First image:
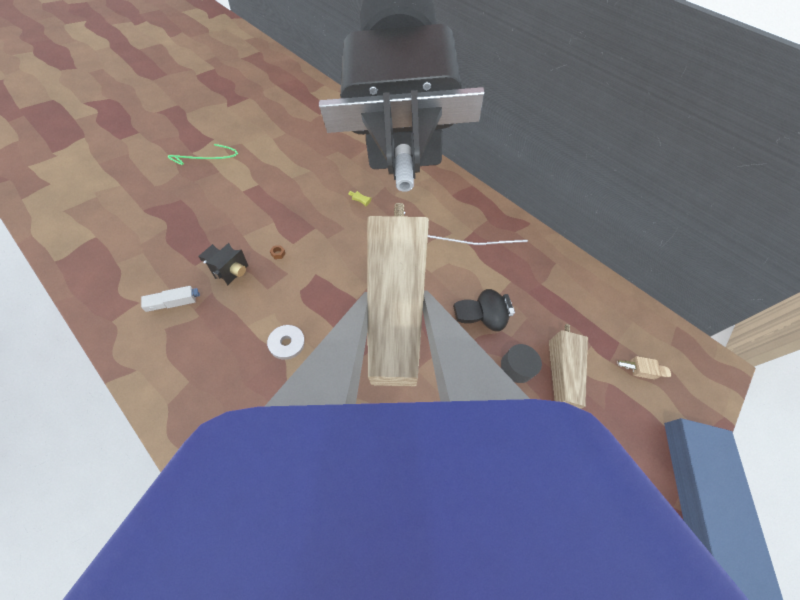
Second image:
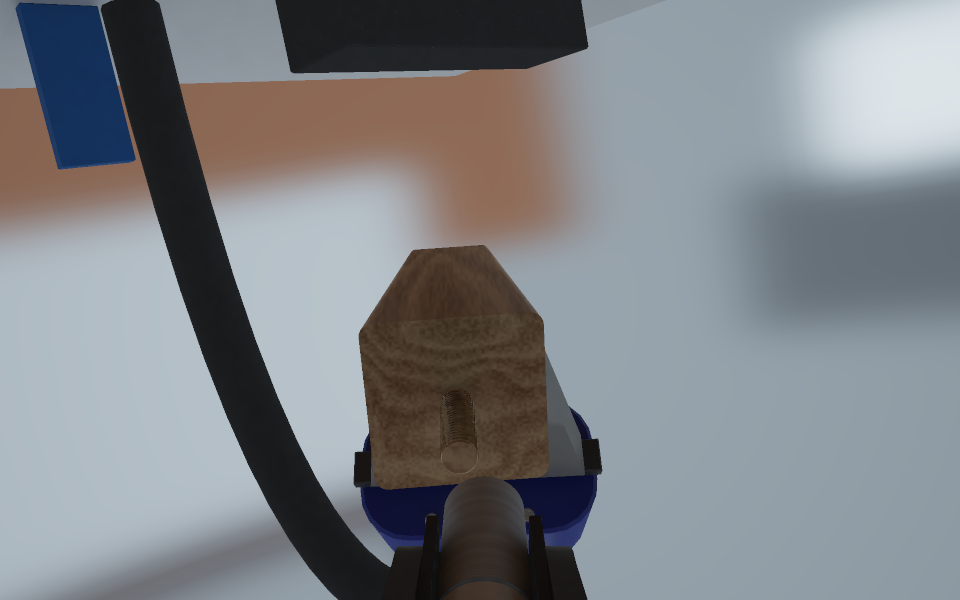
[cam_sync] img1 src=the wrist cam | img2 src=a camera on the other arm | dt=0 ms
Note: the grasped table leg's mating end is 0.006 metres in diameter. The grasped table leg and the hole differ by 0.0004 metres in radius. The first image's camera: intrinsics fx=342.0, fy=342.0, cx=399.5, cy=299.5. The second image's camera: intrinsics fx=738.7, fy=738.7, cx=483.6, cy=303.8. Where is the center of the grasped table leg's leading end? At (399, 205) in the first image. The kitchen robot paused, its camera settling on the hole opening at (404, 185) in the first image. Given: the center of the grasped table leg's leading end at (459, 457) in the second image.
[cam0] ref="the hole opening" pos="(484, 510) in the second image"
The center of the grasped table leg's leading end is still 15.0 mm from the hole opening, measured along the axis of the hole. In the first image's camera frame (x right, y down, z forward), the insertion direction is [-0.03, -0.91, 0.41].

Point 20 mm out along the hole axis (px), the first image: (405, 212)
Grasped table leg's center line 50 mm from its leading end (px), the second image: (454, 347)
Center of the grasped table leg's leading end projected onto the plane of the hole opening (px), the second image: (456, 511)
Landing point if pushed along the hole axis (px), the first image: (398, 186)

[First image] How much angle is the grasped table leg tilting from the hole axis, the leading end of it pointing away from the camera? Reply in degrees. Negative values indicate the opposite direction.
0

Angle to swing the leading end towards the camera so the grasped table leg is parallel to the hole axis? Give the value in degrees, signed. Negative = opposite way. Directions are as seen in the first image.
0

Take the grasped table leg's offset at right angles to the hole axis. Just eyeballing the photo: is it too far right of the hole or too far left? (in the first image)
It's too far left.

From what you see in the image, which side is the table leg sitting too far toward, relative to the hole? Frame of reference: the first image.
The left
